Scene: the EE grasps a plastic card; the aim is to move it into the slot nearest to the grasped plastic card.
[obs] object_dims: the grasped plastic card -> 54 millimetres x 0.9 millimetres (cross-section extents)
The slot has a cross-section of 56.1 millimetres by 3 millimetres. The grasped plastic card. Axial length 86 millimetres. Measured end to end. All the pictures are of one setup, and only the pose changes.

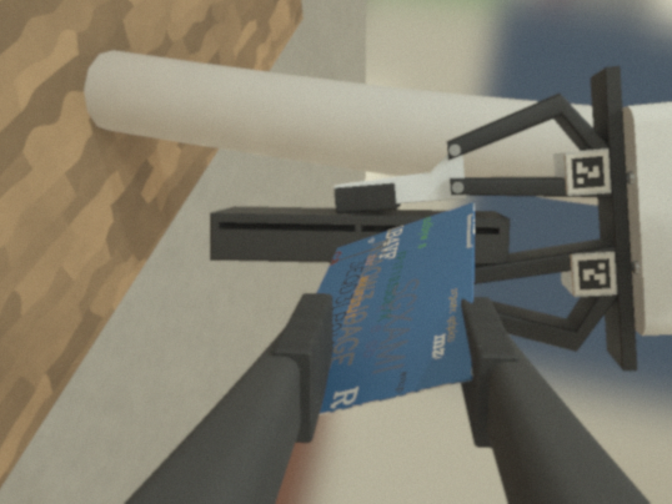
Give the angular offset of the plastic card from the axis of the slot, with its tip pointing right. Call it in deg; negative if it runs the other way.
8
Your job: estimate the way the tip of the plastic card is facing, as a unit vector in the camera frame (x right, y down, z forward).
[0.15, -0.42, 0.90]

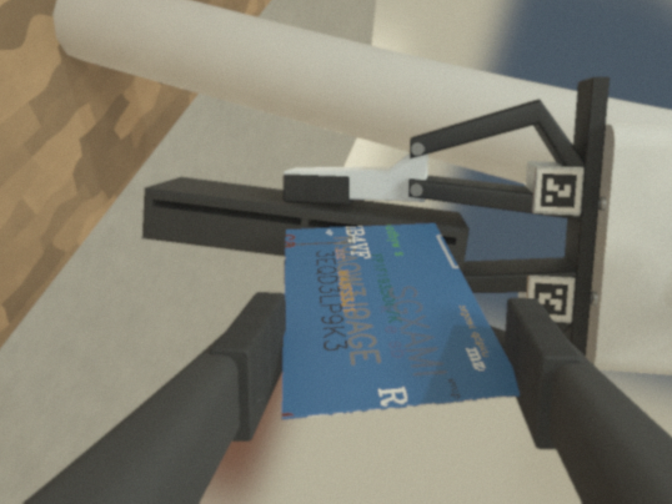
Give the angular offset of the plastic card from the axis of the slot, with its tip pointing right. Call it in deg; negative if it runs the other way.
-10
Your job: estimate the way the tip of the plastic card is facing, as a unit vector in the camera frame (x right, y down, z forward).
[-0.16, -0.41, 0.90]

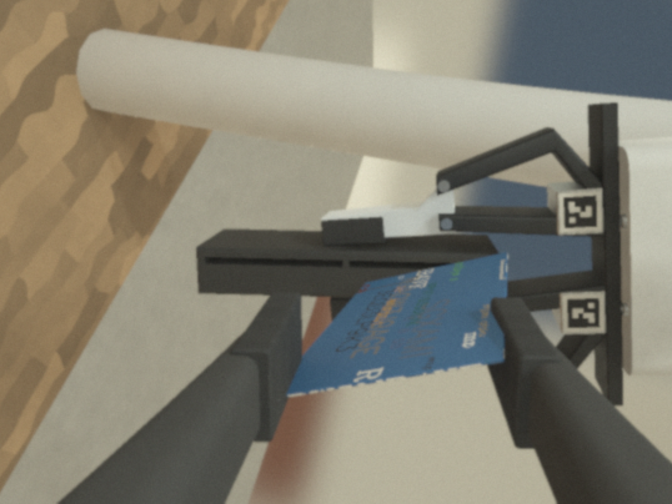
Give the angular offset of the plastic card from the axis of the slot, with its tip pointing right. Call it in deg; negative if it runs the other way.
11
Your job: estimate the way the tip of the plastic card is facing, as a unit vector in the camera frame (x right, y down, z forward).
[0.22, -0.16, 0.96]

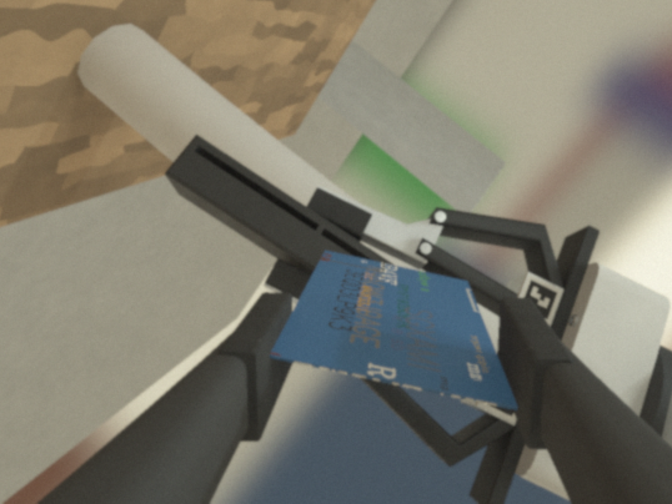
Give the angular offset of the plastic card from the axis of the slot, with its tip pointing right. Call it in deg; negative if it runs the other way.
12
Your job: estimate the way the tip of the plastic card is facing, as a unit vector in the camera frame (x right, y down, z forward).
[0.02, -0.17, 0.98]

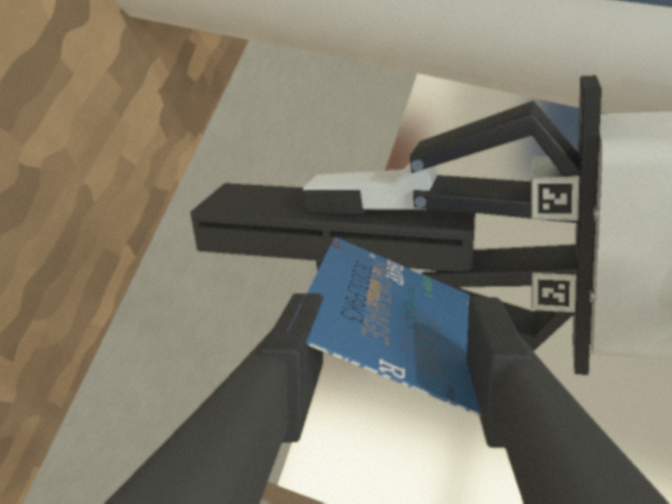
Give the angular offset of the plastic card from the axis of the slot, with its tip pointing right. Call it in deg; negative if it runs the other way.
-4
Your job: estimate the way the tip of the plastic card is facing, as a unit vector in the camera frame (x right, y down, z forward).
[0.02, -0.17, 0.98]

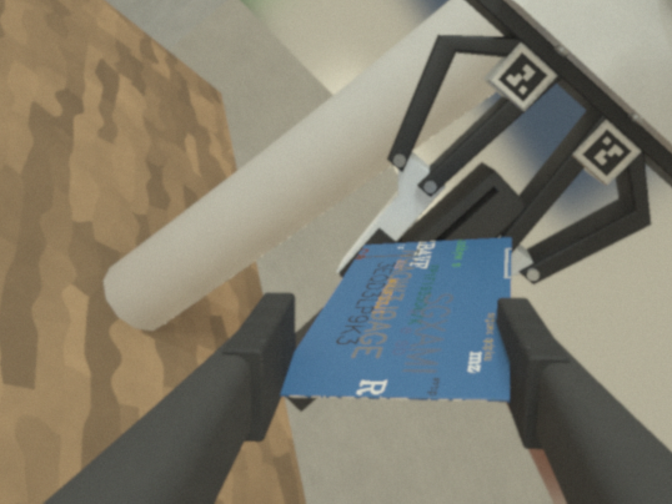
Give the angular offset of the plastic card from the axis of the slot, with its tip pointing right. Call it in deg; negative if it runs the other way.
11
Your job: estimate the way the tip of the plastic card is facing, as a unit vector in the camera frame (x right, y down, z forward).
[0.22, -0.33, 0.92]

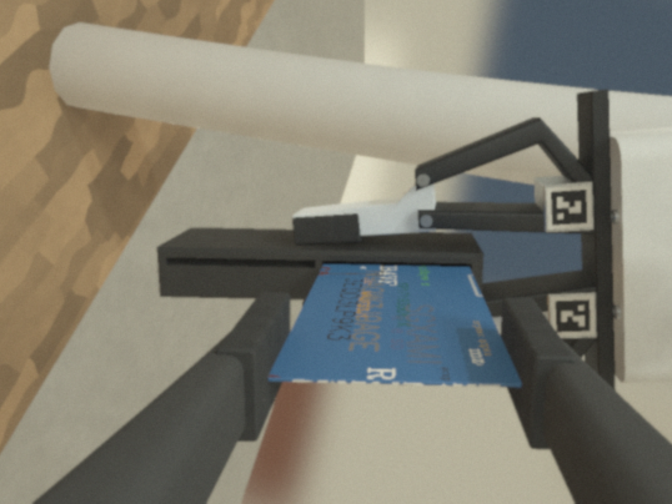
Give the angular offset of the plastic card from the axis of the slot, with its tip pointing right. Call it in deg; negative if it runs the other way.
0
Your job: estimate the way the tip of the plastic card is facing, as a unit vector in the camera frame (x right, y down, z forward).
[0.02, -0.17, 0.98]

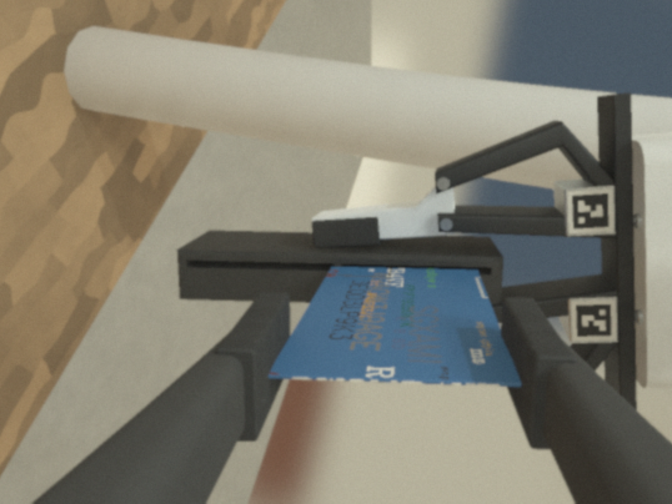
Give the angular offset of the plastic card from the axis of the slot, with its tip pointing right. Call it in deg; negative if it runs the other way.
1
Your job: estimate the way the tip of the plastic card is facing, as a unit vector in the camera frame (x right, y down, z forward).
[0.06, -0.16, 0.99]
